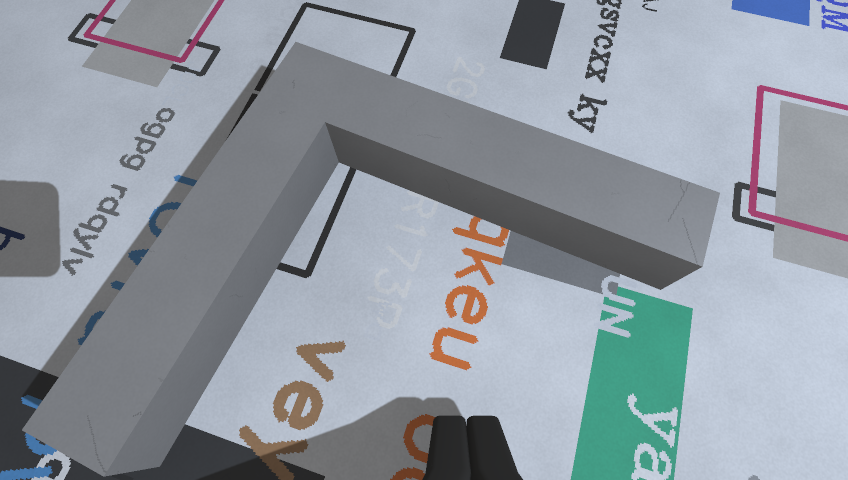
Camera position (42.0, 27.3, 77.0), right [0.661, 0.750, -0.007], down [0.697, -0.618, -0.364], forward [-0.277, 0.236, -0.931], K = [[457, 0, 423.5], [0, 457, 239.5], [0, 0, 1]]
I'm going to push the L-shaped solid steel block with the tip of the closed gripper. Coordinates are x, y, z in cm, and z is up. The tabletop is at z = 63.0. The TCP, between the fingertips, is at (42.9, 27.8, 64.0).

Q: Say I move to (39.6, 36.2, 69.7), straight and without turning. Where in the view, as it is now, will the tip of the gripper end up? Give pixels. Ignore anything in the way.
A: (675, 22)

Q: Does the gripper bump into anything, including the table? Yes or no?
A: No
